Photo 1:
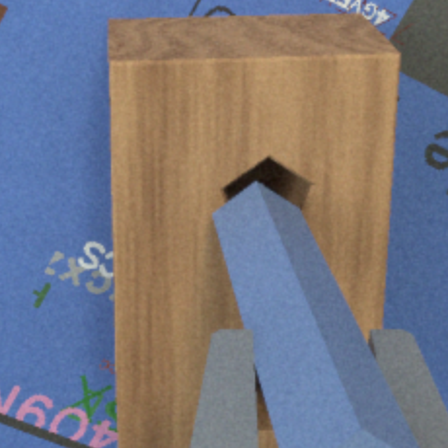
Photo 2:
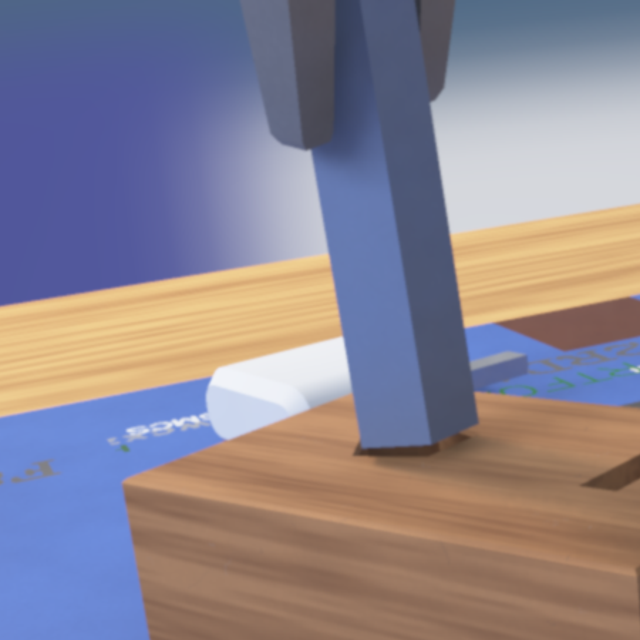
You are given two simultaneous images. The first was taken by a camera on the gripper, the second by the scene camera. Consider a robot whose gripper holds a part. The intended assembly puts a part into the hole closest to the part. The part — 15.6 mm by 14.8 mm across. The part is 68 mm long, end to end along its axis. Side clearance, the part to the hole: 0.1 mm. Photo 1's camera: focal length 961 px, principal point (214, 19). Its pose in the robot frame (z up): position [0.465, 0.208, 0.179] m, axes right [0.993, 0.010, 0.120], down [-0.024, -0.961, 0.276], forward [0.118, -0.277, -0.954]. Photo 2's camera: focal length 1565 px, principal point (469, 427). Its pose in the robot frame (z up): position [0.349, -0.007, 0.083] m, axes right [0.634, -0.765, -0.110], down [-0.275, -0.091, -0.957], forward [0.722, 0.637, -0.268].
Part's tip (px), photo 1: (255, 224)
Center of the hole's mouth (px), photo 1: (267, 201)
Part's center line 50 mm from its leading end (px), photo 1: (321, 395)
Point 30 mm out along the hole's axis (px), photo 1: (302, 294)
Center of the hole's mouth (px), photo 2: (412, 439)
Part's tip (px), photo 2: (416, 431)
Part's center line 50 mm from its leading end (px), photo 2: (352, 37)
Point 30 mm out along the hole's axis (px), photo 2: (383, 213)
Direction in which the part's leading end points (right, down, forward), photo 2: [0.15, 0.96, 0.23]
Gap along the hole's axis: 2.1 mm
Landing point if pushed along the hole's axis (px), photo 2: (418, 447)
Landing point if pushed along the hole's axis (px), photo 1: (254, 218)
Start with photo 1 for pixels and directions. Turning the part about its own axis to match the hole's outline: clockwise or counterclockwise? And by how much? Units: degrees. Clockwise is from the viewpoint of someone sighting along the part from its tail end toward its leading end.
Clockwise, 1 deg
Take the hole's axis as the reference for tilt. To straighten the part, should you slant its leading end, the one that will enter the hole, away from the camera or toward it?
toward
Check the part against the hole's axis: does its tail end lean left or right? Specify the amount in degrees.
Right, 1 deg
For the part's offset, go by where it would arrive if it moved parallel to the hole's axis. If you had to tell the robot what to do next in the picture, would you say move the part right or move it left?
I'd say move it right.
